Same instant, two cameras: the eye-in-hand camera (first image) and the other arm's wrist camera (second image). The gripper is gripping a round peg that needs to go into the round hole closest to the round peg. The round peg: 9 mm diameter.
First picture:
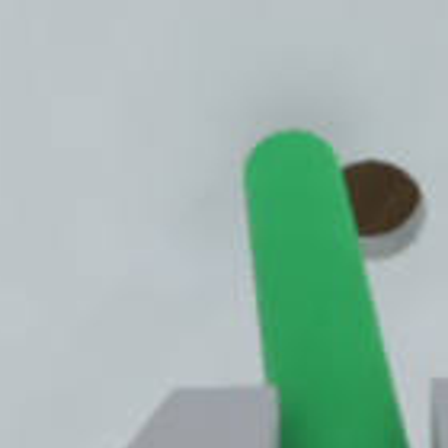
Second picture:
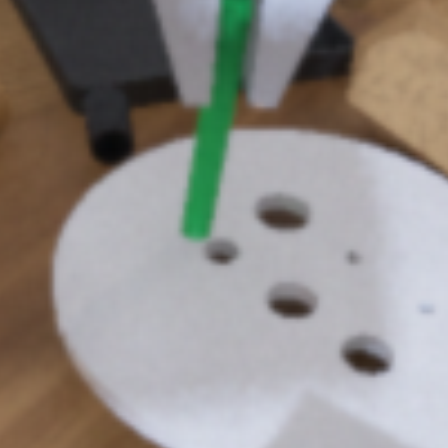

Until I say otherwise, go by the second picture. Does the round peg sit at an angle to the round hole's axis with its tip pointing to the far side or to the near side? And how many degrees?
1° to the near side
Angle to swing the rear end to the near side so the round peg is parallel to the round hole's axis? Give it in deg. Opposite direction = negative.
1
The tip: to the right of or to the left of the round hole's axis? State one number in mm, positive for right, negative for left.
-7.7
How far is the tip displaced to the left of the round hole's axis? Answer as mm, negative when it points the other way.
7.7
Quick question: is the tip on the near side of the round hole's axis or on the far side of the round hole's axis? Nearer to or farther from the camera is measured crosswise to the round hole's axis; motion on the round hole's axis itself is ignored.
far side
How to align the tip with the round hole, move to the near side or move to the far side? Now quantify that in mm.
4.4 mm to the near side
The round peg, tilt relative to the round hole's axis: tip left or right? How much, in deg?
4° left
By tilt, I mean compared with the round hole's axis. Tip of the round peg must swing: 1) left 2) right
2
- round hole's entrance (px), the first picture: x=370, y=212
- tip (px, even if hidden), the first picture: x=291, y=173
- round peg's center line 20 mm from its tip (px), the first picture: x=307, y=265
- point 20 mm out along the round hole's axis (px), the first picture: x=377, y=310
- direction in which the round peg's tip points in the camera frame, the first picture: [-0.04, -0.28, 0.96]
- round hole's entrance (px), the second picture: x=221, y=250
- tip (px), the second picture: x=195, y=231
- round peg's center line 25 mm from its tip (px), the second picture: x=208, y=161
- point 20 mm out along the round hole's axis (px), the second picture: x=226, y=195
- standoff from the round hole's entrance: 2.4 mm
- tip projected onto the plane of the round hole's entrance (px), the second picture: x=195, y=238
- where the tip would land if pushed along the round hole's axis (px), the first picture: x=291, y=163
